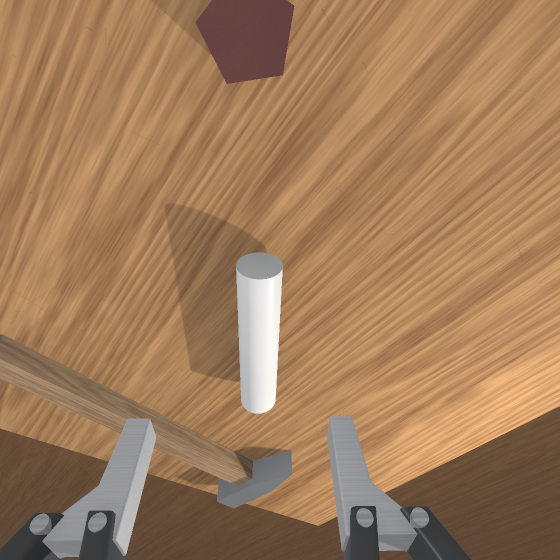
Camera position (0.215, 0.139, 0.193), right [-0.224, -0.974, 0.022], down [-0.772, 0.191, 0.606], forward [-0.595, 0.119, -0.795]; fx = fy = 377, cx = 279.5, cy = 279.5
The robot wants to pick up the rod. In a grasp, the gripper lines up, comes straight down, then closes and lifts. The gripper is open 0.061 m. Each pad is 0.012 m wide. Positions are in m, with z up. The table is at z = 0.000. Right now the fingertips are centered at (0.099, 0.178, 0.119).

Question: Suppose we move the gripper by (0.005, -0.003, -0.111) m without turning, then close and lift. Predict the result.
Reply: The fingers miss it, and close on air.

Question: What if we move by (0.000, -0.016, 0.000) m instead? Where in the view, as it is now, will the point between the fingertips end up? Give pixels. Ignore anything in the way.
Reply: (286, 420)

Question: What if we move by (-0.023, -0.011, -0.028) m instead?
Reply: (283, 395)

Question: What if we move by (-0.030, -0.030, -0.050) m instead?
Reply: (323, 358)

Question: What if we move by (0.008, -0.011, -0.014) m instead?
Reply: (266, 375)

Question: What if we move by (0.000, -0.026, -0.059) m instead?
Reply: (302, 303)

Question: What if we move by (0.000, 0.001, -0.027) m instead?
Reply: (241, 366)

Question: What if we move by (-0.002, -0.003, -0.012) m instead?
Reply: (251, 400)

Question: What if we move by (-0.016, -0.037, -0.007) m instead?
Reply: (349, 420)
